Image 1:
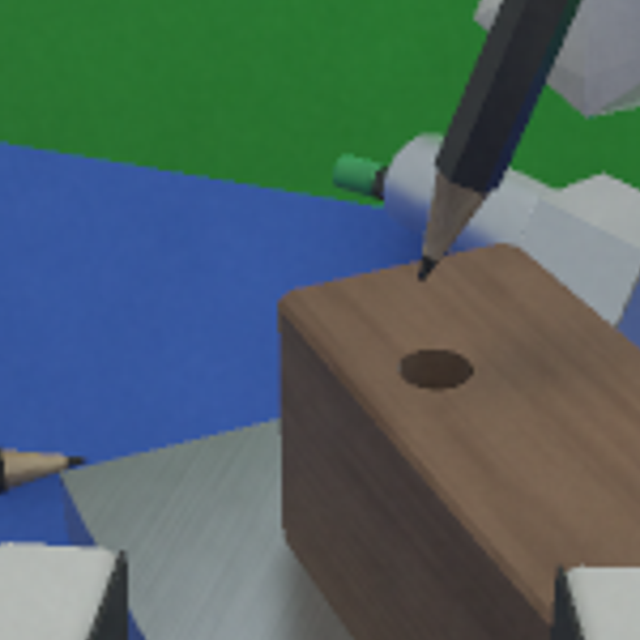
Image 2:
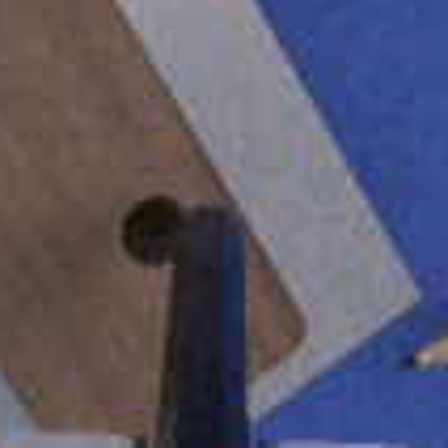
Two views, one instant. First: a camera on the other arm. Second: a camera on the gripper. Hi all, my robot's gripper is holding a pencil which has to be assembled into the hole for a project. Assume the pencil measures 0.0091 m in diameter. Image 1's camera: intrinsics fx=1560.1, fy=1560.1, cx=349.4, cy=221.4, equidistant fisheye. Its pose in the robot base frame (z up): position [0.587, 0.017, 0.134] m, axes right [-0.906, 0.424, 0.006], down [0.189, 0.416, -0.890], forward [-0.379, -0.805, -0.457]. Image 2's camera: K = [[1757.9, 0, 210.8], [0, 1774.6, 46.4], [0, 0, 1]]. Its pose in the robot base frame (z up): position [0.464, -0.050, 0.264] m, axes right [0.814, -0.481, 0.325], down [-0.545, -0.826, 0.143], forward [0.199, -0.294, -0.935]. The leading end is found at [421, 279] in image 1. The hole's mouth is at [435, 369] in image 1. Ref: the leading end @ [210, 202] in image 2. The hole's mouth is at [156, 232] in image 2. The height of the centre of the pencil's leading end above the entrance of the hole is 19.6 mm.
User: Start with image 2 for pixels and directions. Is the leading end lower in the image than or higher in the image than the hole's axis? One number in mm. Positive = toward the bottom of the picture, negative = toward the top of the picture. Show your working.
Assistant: Leading end at [210, 202], hole at [156, 232]
Gap along the axis ≈ 19.6 mm
Pushed straight in, it lands at [168, 173]
Its miss has a component of 57.9 px toward the top of the picture
Scale that way ≈ 6.47 px/mm
Offset = 57.9 / 6.47 = 8.9 mm
Answer: -8.9
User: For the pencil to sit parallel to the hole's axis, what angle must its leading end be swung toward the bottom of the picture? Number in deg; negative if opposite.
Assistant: 3
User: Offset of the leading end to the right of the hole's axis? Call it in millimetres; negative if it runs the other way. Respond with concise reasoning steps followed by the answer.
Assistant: Leading end at [210, 202], hole at [156, 232]
Gap along the axis ≈ 19.6 mm
Pushed straight in, it lands at [168, 173]
Its miss has a component of 13.1 px to the right
Scale that way ≈ 6.29 px/mm
Offset = 13.1 / 6.29 = 2.1 mm
Answer: 2.1
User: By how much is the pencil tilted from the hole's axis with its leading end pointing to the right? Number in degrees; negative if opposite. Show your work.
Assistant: Leading end at [210, 202]
50 mm back along its center line: [206, 328]
If it were straight, that would be at [351, 301]
The difference has a component of 136.9 px to the left
At about 8.2 px/mm, that's 136.9 / 8.2 = 16.7 mm
Its rear end leans asin(16.7 / 50) = 20° that way, so its leading end points to the right
Answer: 20
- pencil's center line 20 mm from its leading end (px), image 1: [478, 148]
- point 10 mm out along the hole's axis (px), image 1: [437, 308]
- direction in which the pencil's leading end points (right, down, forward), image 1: [-0.34, 0.84, 0.42]
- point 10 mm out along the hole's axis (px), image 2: [176, 248]
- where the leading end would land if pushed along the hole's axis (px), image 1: [417, 402]
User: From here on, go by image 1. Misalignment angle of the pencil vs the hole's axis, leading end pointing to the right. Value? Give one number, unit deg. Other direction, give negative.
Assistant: -20
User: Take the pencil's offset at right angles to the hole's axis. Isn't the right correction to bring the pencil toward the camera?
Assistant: No
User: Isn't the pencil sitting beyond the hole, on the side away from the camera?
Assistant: No
